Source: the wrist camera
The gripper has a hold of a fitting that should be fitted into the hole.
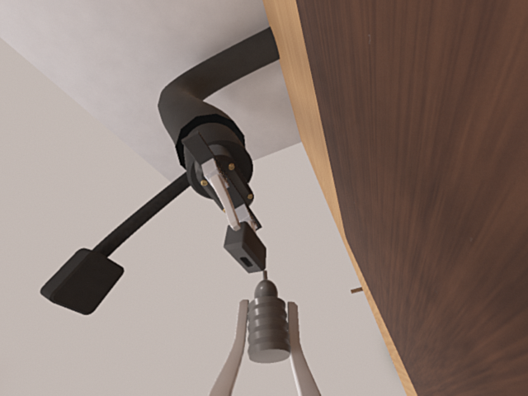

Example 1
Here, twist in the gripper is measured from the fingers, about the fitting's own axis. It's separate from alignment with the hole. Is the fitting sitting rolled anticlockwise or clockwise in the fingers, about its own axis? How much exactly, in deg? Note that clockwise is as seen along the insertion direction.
0°

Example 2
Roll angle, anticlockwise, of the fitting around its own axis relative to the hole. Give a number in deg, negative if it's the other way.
-23

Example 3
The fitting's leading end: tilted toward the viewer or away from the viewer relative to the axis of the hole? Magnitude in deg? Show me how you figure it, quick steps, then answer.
Leading end at (264, 274)
30 mm back along its center line: (268, 331)
If it were straight, that would be at (262, 332)
The difference has a component of 0.8 px toward the viewer
At about 0.58 px/mm, that's 0.8 / 0.58 = 1.4 mm
Its rear end leans asin(1.4 / 30) = 3° that way, so its leading end points away from the viewer
Answer: Away, 3°

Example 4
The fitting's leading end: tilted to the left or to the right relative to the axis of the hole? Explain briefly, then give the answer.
Leading end at (264, 274)
30 mm back along its center line: (268, 331)
If it were straight, that would be at (262, 332)
The difference has a component of 5.7 px to the right
At about 2.04 px/mm, that's 5.7 / 2.04 = 2.8 mm
Its rear end leans asin(2.8 / 30) = 5° that way, so its leading end points to the left
Answer: Left

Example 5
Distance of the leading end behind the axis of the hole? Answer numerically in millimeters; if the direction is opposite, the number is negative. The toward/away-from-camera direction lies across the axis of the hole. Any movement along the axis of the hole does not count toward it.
7.8
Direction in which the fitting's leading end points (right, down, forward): [-0.05, -0.67, 0.74]
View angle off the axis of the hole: 61°
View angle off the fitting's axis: 61°
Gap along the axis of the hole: 2.7 mm
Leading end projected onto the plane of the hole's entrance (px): (264, 270)
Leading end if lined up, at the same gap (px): (246, 266)
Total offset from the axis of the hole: 13.4 mm
